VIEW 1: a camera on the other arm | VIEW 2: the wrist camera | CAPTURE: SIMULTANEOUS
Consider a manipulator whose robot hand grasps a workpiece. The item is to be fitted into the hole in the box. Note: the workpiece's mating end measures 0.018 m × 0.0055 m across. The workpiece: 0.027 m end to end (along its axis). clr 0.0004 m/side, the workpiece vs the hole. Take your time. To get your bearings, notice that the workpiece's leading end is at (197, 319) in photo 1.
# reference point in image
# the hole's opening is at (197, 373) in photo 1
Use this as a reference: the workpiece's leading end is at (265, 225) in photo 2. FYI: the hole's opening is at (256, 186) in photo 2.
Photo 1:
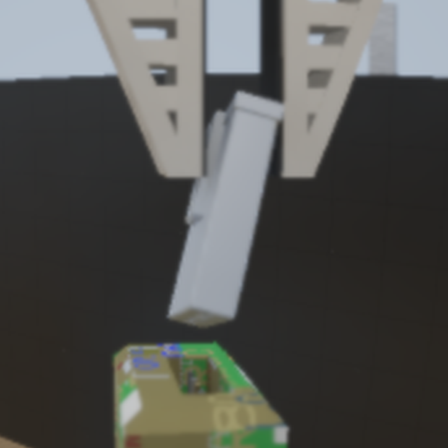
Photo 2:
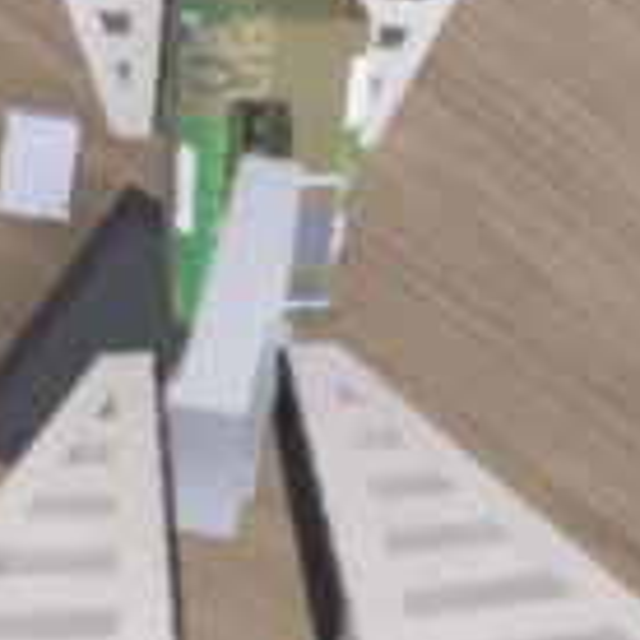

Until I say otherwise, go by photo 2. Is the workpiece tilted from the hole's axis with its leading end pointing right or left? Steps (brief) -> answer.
Leading end at (265, 225)
20 mm back along its center line: (220, 404)
If it were straight, that would be at (295, 368)
The difference has a component of 82.2 px left
At about 12.68 px/mm, that's 82.2 / 12.68 = 6.5 mm
Its tail end leans asin(6.5 / 20) = 19° that way, so its leading end points right
Answer: Right

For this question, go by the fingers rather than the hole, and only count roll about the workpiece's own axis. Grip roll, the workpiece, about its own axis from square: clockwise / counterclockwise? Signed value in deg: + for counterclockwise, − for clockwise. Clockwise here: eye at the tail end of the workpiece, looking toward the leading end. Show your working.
Across its leading end, its midline runs from (236, 220) to (295, 230)
Square in the fingers, that would run from (236, 220) to (295, 230)
So it's rolled about 0°
Answer: 0

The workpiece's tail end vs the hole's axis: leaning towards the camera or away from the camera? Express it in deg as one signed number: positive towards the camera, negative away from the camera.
-11
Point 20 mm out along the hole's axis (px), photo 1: (197, 216)
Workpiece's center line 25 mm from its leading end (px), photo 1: (240, 137)
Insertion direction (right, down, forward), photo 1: [0.01, 1.00, 0.07]
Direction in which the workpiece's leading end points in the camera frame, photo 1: [-0.25, 0.95, -0.19]
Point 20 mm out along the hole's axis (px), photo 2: (283, 314)
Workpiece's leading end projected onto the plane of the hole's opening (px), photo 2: (256, 184)
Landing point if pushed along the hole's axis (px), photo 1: (197, 373)
